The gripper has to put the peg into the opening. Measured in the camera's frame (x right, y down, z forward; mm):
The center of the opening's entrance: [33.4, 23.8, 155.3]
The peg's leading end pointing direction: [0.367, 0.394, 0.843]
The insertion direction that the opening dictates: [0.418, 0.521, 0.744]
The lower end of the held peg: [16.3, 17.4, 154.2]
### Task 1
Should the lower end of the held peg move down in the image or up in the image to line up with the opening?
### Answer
down
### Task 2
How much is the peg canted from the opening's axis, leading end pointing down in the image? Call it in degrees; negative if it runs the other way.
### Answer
-9.2
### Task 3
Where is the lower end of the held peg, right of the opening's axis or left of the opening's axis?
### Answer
left
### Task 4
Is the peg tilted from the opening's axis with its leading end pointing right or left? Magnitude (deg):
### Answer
left, 2.9°
